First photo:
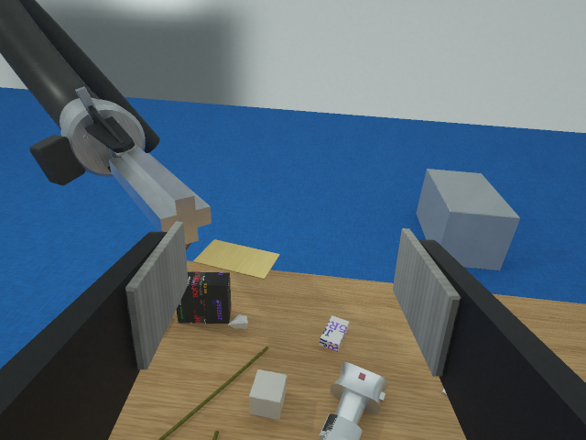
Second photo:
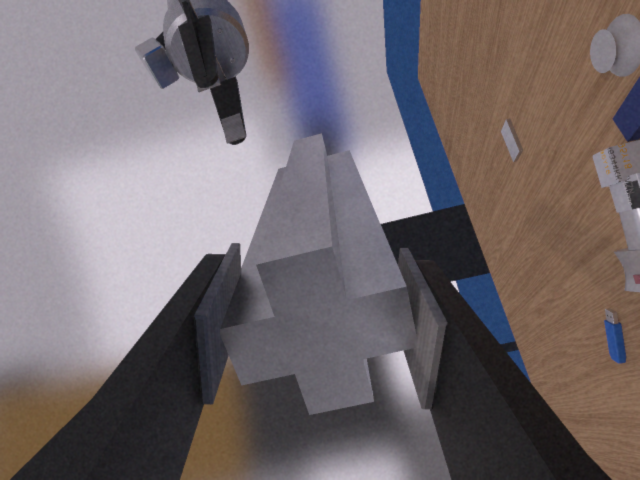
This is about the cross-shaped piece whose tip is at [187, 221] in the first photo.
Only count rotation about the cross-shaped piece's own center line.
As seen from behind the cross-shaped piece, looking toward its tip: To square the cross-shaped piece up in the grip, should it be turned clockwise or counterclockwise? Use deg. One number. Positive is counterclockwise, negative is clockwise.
-17
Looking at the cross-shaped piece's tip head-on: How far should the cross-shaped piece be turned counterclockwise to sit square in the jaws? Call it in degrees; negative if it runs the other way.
17
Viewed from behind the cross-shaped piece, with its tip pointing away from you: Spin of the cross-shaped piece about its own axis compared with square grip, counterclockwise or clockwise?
Counterclockwise
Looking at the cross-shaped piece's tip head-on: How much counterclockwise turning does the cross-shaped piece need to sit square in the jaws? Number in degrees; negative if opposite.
17
